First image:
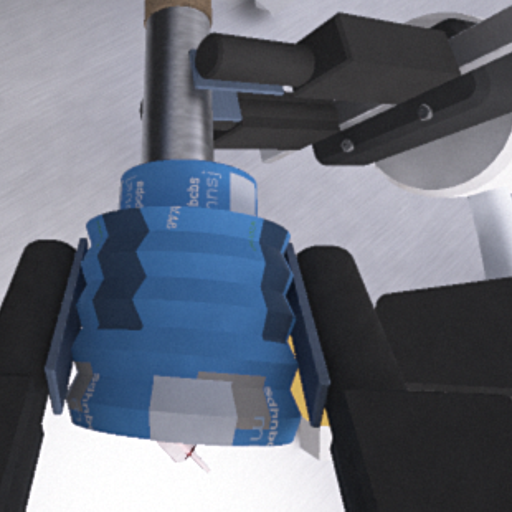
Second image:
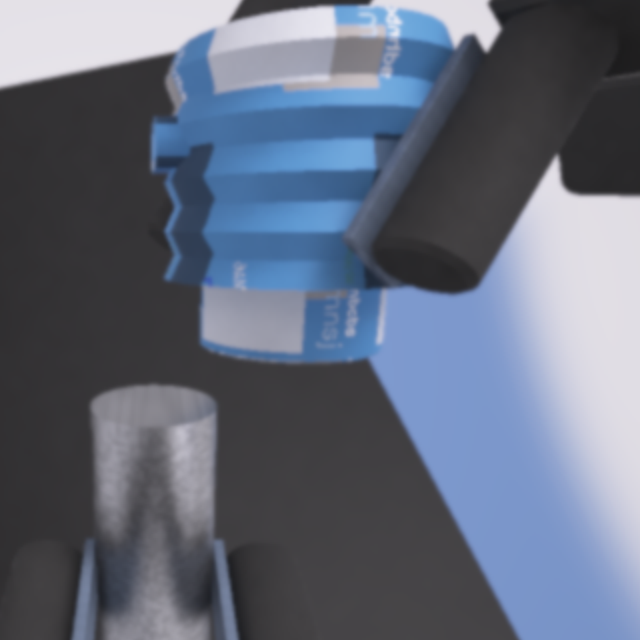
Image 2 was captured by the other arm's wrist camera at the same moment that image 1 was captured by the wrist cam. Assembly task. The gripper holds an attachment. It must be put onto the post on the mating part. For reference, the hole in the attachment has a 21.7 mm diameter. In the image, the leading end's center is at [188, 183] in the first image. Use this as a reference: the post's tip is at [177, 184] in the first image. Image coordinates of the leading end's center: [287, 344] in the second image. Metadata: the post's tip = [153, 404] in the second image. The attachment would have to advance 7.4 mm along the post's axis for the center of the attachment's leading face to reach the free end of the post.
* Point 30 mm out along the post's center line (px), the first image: [176, 303]
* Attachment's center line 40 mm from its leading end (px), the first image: [181, 394]
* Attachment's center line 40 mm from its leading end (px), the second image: [301, 88]
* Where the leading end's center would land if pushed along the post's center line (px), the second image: [285, 385]
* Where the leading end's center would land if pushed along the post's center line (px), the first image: [187, 151]
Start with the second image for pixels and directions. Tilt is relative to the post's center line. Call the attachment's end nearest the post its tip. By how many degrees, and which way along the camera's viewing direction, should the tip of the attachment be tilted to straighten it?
2.5° away from the camera
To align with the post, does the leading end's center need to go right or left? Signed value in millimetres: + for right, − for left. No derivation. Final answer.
-21.5
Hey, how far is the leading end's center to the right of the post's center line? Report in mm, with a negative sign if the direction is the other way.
21.5
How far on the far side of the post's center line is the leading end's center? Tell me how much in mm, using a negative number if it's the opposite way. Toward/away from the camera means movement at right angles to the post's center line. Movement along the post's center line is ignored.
12.1
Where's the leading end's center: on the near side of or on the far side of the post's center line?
Far side
